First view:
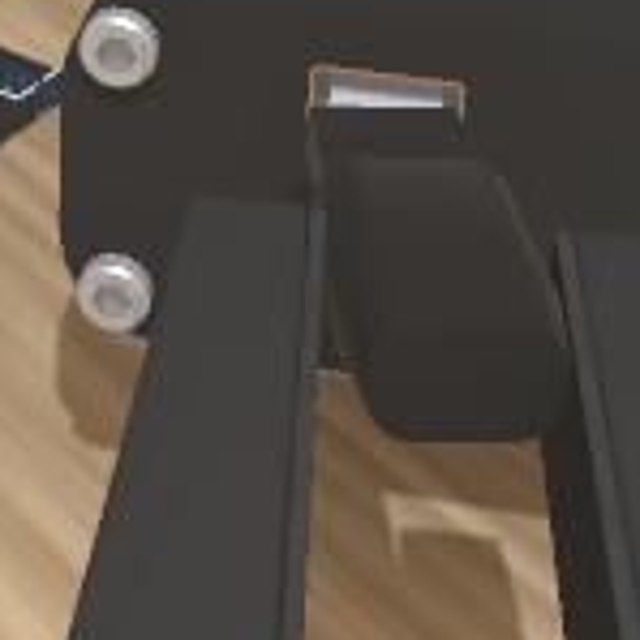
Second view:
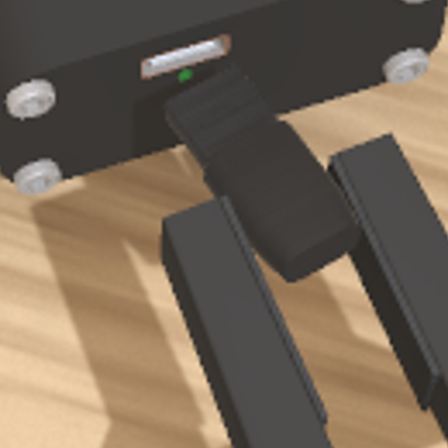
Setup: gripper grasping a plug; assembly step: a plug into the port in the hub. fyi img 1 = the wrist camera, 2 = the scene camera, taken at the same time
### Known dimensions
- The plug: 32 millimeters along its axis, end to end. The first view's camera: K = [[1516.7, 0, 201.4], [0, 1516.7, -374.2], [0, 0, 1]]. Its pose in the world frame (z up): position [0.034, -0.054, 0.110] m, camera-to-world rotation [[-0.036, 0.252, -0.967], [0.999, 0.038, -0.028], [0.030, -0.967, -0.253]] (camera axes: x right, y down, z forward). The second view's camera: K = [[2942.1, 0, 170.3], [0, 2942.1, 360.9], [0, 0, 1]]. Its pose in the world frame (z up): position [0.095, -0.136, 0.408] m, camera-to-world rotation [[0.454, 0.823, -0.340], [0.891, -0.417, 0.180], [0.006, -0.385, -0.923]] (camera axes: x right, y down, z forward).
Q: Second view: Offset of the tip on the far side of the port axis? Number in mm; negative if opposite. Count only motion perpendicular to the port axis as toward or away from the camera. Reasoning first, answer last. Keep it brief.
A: The second view: tip at (200, 90), port at (184, 56)
The first view: tip at (381, 131), port at (385, 103)
Let g be the gap along the axis, d the offset away from the second view's camera, and s the offset to the right in the second view
s ≈ 0.3 mm
In the second view it looks 5.2 mm out along the axis: 0.89 g + 0.45 d = 5.2
In the first view it looks 2.2 mm out along the axis: 0.52 g + 0.83 d - 0.19 s = 2.2
Solving: g = 6.5 mm, d = -1.4 mm
So: -1.4
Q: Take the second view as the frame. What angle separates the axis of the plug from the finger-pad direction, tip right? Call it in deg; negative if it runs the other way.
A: -9
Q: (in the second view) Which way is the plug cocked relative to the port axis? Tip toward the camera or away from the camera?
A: Away
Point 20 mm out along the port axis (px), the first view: (367, 252)
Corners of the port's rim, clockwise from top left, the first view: (314, 68), (461, 86), (457, 137), (311, 119)
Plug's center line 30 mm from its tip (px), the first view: (463, 367)
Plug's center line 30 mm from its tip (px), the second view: (316, 245)
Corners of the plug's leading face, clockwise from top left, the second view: (163, 101), (235, 62), (236, 79), (164, 118)
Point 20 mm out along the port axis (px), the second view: (231, 176)
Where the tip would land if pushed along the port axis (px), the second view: (185, 51)
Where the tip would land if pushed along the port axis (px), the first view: (386, 88)
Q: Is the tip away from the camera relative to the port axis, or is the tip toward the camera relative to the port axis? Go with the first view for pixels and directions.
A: Toward
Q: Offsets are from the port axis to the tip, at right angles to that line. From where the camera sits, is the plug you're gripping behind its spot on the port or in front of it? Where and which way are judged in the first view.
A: In front
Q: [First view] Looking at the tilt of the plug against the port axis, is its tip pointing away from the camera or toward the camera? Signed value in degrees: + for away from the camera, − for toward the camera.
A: 7
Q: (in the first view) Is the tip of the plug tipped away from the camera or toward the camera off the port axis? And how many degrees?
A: Away, 7°
